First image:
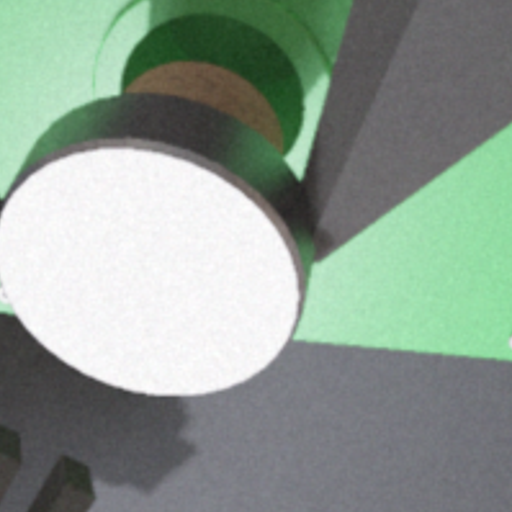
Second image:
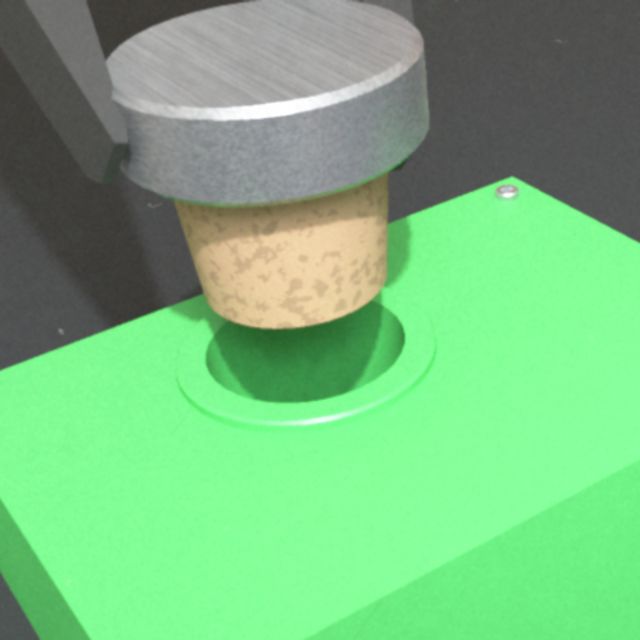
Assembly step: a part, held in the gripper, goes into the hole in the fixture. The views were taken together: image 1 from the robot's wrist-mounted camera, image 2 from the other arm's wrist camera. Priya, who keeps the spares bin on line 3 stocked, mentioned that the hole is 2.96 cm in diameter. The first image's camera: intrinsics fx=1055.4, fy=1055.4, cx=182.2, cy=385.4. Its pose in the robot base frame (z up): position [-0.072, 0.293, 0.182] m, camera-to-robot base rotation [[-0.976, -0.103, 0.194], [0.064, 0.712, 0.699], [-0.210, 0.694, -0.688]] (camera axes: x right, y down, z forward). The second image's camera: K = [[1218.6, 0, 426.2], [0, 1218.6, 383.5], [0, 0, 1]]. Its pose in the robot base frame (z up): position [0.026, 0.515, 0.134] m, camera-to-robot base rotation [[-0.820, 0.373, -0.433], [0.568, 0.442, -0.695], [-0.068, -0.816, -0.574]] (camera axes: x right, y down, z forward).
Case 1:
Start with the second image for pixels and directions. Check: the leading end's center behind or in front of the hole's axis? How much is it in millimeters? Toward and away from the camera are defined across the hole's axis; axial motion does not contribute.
In front, 0.1 mm

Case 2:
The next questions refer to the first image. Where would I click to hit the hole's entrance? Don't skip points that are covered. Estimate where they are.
(211, 103)

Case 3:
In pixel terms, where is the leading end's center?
(196, 142)

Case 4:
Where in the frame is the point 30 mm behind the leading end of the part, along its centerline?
(150, 265)

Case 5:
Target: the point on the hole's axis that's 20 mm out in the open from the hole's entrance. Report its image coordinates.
(184, 175)

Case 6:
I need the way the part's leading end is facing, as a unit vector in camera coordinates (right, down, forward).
[0.21, -0.69, 0.69]

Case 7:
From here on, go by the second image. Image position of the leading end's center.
(296, 279)

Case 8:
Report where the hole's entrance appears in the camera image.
(305, 344)

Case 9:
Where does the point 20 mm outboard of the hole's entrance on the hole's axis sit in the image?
(287, 223)

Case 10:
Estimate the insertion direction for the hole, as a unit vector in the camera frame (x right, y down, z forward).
[0.07, 0.82, 0.57]

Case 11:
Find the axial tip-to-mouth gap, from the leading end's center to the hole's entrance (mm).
11.1 mm

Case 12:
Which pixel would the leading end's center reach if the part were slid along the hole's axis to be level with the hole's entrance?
(305, 344)

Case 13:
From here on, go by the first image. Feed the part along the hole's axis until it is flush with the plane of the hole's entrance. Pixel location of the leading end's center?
(211, 104)
